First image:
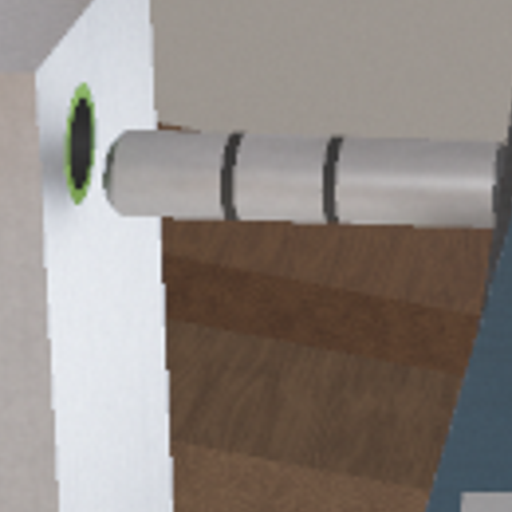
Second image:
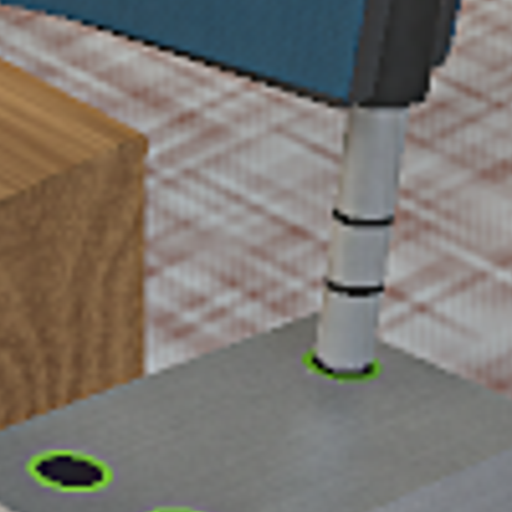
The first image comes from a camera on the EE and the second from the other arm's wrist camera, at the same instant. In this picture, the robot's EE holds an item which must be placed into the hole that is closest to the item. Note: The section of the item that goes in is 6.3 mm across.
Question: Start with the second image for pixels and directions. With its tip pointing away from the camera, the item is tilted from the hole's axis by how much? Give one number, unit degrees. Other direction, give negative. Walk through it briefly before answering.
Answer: If it were straight, the item would be seen about 67° from end-on
It's seen about 68° from end-on
Its back end leans 68 - 67 = 1° away from the camera, so its tip points towards the camera
Answer: -1

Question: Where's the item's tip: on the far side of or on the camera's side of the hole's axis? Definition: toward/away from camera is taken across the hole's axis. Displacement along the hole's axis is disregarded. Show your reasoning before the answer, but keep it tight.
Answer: The second image: tip at (342, 364), hole at (342, 364)
The first image: tip at (111, 172), hole at (80, 143)
Let g be the gap along the axis, d the offset away from the second image's camera, and s the offset to the right in the second image
s ≈ 0.1 mm
In the second image it looks 0.1 mm out along the axis: 0.92 g + 0.4 d = 0.1
In the first image it looks 2.4 mm out along the axis: 0.97 g - 0.2 d + 0.14 s = 2.4
Solving: g = 1.7 mm, d = -3.7 mm
Answer: Camera's side

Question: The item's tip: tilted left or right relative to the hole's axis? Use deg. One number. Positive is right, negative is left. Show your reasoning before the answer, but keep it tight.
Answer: Tip at (342, 364)
30 mm back along its center line: (380, 91)
If it were straight, that would be at (396, 96)
The difference has a component of 16.0 px left
At about 9.72 px/mm, that's 16.0 / 9.72 = 1.6 mm
Its back end leans asin(1.6 / 30) = 3° that way, so its tip points right
Answer: 3
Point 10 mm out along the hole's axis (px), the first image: (216, 143)
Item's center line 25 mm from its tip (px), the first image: (444, 182)
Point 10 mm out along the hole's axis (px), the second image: (359, 279)
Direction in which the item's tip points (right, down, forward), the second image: [-0.05, 0.83, 0.56]
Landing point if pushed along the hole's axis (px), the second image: (340, 378)
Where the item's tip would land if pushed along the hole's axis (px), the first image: (89, 172)
